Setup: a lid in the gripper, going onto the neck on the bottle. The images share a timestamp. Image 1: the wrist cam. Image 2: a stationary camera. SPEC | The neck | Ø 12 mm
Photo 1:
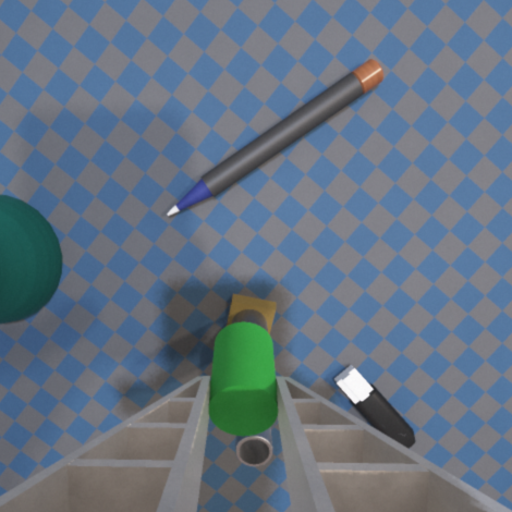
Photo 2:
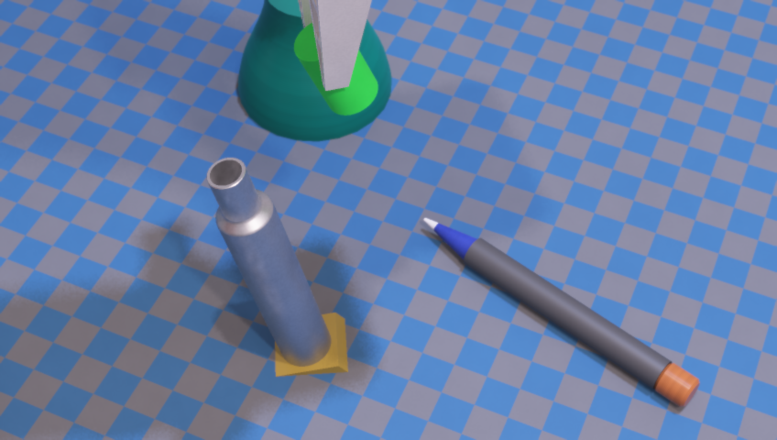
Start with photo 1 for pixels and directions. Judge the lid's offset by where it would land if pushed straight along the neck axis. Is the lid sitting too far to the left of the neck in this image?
Yes
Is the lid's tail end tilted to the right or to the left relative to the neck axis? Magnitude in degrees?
Left, 0.9°
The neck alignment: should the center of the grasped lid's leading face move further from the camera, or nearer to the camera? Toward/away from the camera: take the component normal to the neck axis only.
Further
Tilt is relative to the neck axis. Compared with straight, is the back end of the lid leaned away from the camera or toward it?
Away from the camera
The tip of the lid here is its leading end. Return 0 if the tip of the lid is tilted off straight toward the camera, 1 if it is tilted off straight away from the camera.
0
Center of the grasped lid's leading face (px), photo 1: x=243, y=345
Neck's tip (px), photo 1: x=254, y=452
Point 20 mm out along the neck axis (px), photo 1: x=256, y=499
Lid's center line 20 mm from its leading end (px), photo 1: x=243, y=397
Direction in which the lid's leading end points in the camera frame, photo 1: [0.05, -0.51, 0.86]
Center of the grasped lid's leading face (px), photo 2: x=353, y=94
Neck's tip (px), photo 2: x=225, y=172
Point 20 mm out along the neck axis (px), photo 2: x=204, y=127
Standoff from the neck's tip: 9 mm
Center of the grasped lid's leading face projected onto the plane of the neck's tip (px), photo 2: x=360, y=115
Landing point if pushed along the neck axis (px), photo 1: x=243, y=330
